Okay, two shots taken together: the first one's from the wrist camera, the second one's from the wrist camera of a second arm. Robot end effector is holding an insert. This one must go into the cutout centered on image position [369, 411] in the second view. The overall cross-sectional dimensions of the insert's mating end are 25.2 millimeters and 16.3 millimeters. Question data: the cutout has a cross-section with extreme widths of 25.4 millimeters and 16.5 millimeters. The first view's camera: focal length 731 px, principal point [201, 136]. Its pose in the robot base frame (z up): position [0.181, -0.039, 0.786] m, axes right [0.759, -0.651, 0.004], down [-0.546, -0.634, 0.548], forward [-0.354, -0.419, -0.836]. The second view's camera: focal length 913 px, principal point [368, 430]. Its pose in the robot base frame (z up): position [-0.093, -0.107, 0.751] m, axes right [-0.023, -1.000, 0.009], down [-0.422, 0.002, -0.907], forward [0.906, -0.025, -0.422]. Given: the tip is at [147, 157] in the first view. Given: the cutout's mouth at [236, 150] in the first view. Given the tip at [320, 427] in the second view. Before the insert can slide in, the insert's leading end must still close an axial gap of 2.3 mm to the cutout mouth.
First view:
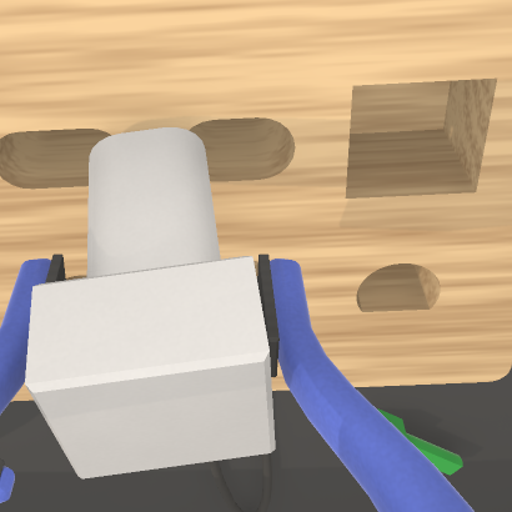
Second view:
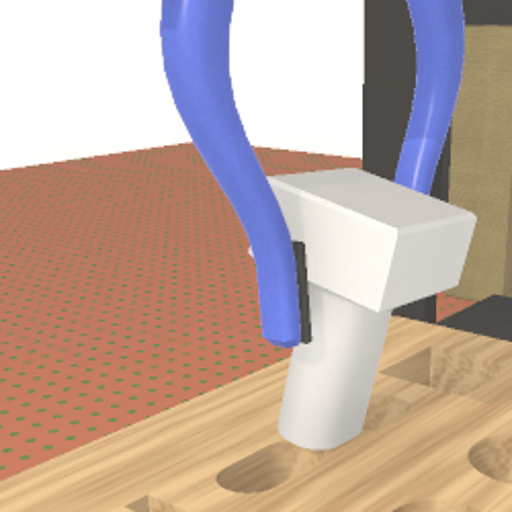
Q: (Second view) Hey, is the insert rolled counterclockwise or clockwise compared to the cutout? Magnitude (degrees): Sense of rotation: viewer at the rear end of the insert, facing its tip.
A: counterclockwise, 3 deg
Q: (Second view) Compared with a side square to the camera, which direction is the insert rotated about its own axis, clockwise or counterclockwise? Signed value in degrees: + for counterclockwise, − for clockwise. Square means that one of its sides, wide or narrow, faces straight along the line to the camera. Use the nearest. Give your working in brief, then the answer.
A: Across its tip, its midline runs from [295, 413] to [346, 441]
Square to the camera, that would run from [288, 420] to [352, 434]
So it's rolled about 30° clockwise
Answer: -30
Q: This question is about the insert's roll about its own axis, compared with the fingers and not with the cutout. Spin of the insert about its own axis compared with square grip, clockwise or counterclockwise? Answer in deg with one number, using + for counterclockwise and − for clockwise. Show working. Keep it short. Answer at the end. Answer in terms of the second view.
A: Across its tip, its midline runs from [295, 413] to [346, 441]
Square in the fingers, that would run from [297, 412] to [344, 442]
So it's rolled about 6° counterclockwise
Answer: 6
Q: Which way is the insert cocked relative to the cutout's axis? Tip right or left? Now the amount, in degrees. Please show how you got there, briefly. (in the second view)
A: Tip at [320, 427]
50 mm back along its center line: [364, 235]
If it were straight, that would be at [317, 226]
The difference has a component of 46.8 px right
At about 4.44 px/mm, that's 46.8 / 4.44 = 10.5 mm
Its rear end leans asin(10.5 / 50) = 12° that way, so its tip points left
Answer: left, 12 deg
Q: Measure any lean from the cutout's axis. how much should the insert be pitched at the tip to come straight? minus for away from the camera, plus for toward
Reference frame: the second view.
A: +4°
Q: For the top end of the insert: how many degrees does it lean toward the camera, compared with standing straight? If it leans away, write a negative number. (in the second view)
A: +4°
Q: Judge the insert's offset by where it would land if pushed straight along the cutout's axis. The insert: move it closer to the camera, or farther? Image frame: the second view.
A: Farther
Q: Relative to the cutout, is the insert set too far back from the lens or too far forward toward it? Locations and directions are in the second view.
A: Too far forward toward the lens, 14.8 mm.
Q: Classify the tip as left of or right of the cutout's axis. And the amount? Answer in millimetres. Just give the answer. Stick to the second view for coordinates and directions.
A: left, 12.6 mm
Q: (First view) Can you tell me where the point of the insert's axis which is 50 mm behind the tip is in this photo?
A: [160, 372]
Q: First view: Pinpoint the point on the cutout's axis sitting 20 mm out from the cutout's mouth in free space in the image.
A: [241, 208]
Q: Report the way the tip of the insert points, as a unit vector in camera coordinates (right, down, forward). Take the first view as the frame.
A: [-0.10, -0.70, 0.71]
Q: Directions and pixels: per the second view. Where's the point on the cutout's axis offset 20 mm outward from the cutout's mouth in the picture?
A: [370, 340]
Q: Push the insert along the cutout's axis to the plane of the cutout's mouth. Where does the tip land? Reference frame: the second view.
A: [320, 435]
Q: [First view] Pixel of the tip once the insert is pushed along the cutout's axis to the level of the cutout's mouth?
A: [148, 151]
